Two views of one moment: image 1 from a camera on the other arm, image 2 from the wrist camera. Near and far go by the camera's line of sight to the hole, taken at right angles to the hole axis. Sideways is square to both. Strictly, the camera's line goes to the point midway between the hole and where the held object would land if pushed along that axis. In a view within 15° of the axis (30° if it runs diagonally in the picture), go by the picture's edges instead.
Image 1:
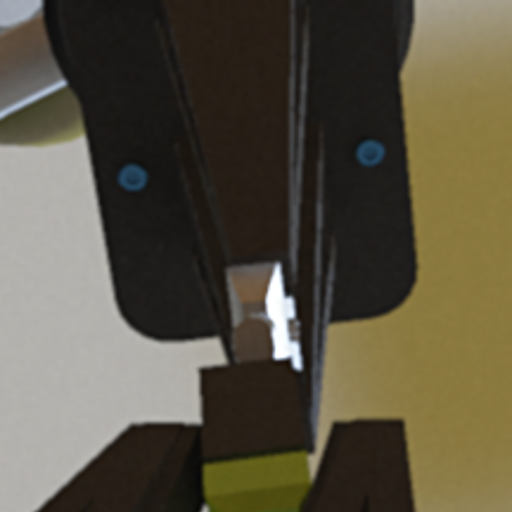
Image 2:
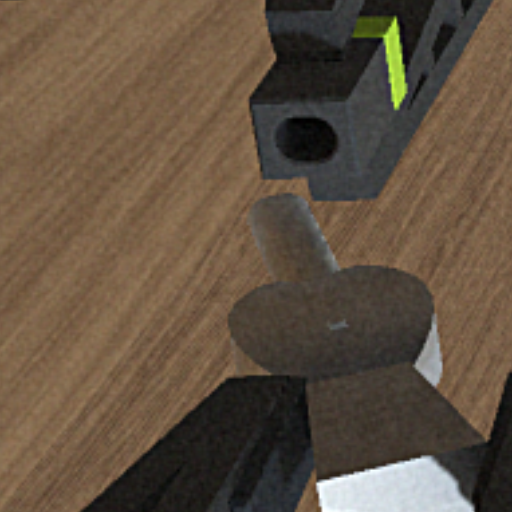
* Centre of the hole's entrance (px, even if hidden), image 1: (252, 407)
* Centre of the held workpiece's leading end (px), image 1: (254, 343)
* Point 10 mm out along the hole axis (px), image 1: (246, 357)
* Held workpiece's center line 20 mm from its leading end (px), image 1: (260, 336)
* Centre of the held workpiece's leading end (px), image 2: (278, 215)
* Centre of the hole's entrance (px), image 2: (304, 140)
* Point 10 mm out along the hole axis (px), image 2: (278, 183)
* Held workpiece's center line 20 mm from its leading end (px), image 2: (323, 313)
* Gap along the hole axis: 15.1 mm
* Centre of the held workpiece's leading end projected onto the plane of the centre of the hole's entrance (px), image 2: (317, 148)
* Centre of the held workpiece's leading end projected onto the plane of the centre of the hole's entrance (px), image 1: (263, 416)
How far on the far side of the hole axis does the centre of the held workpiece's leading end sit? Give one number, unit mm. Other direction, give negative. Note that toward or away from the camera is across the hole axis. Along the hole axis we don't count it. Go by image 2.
0.0
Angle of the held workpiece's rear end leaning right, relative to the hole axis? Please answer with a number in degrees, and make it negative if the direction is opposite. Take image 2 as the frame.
20
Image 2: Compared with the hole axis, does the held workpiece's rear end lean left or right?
Right
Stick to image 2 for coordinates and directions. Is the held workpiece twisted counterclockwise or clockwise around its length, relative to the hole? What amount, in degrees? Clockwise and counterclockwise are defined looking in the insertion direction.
0°
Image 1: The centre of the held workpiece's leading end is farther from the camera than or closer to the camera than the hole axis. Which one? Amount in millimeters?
1.1 mm farther
